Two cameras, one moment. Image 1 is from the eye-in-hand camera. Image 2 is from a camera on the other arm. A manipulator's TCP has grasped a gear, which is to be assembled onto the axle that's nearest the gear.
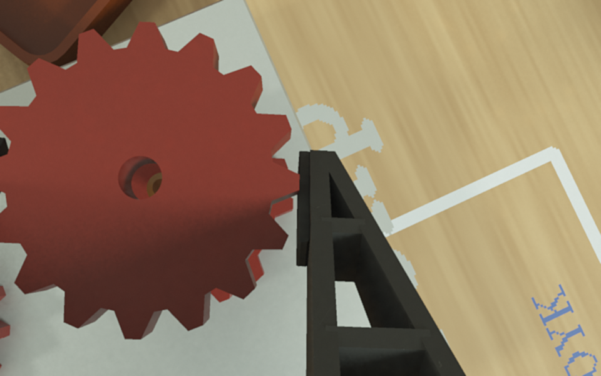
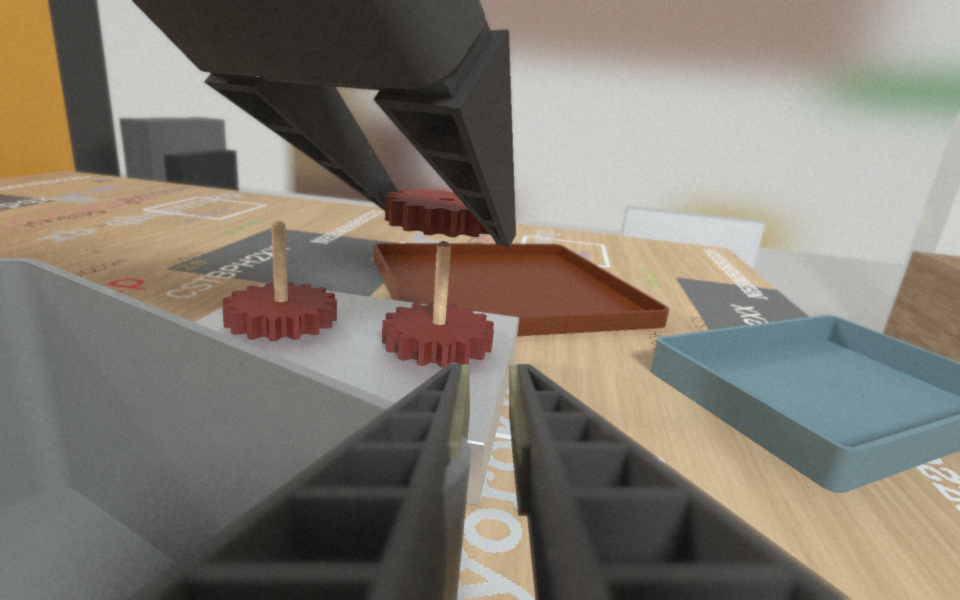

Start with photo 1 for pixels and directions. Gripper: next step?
It's lined up and straight, so slide it straight on.
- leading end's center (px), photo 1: (151, 183)
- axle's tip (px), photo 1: (161, 187)
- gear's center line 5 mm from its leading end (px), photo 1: (145, 180)
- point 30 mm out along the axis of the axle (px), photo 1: (122, 167)
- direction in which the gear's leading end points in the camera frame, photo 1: [-0.03, 0.08, 1.00]
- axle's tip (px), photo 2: (444, 242)
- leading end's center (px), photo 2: (445, 223)
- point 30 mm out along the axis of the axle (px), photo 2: (449, 165)
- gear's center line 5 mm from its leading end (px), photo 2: (445, 210)
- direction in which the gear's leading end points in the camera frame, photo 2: [-0.09, 0.94, 0.33]
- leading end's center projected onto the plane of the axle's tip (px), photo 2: (443, 241)
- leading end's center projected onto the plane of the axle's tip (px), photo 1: (159, 187)
